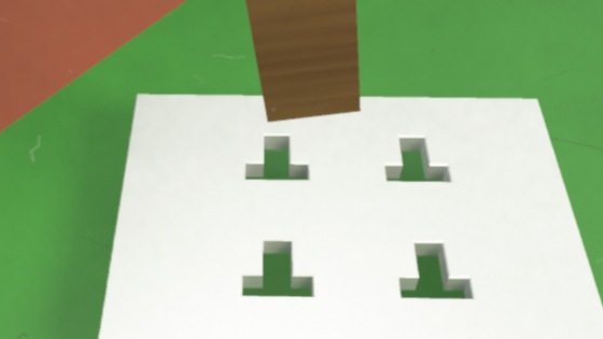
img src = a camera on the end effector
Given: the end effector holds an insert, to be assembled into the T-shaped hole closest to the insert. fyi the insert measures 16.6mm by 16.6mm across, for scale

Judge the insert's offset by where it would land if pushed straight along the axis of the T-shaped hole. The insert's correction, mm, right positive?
-4.7 mm
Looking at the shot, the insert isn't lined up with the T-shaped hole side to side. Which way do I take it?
Left
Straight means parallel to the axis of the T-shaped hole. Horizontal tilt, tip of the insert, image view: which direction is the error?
Right
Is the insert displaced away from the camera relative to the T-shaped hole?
No
